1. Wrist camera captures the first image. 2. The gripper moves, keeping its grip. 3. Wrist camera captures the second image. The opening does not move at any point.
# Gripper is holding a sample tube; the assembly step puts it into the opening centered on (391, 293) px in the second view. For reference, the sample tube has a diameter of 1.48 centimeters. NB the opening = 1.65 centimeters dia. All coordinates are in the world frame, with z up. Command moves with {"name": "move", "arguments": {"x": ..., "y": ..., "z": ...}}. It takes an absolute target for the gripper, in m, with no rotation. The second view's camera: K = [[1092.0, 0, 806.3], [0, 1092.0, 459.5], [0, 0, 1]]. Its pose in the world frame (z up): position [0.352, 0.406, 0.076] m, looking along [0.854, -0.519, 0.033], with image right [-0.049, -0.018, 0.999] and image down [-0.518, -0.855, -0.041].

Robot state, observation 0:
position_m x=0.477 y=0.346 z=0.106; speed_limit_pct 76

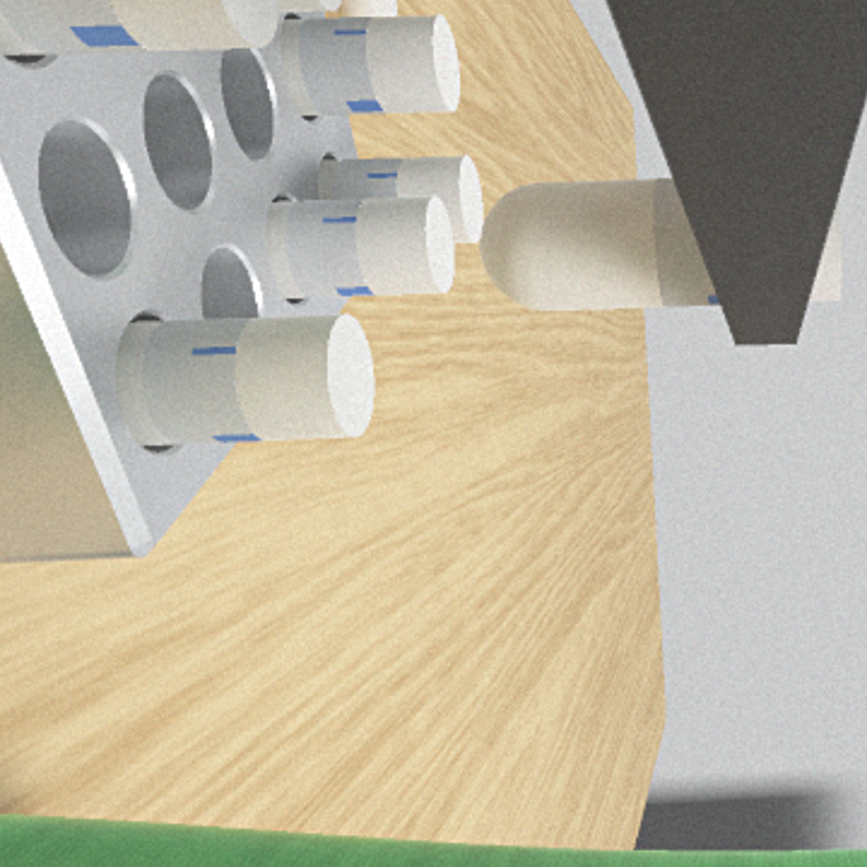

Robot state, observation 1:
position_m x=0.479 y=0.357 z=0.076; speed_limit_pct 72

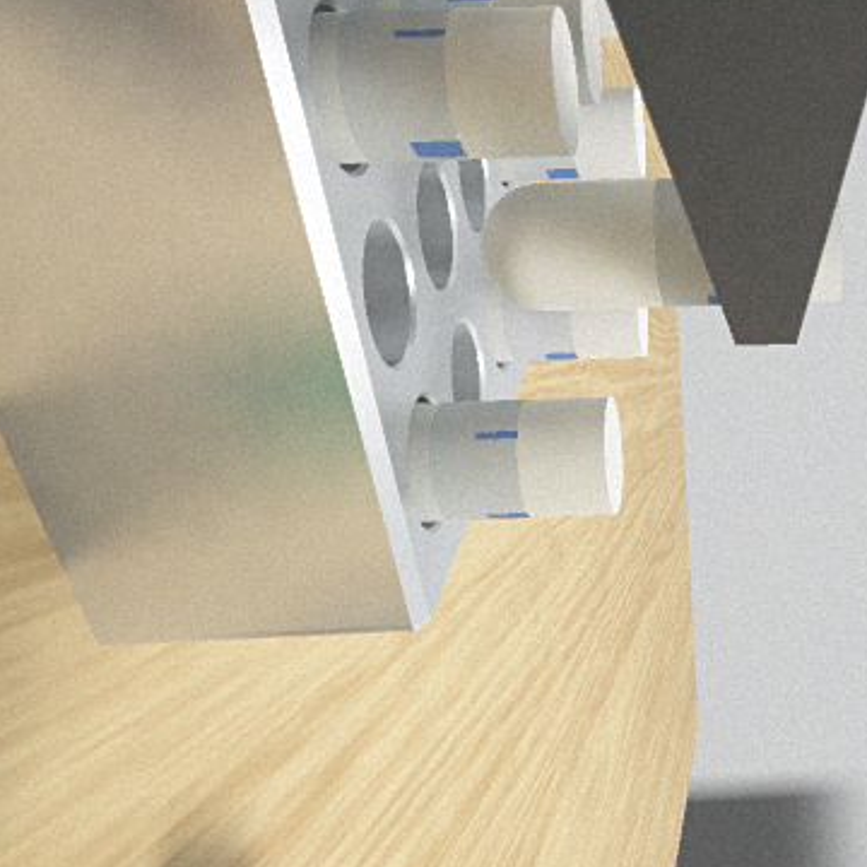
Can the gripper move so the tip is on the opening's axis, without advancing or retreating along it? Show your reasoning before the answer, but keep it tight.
Now at x=0.479 y=0.357 z=0.076
Move by x=-0.005 y=-0.003 z=0.000
x: 0.479 - 0.005 = 0.474
y: 0.357 - 0.003 = 0.354
z: 0.076 + 0.000 = 0.076
Answer: {"name": "move", "arguments": {"x": 0.474, "y": 0.354, "z": 0.076}}
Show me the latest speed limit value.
72%
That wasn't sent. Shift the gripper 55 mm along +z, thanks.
{"name": "move", "arguments": {"x": 0.479, "y": 0.357, "z": 0.131}}
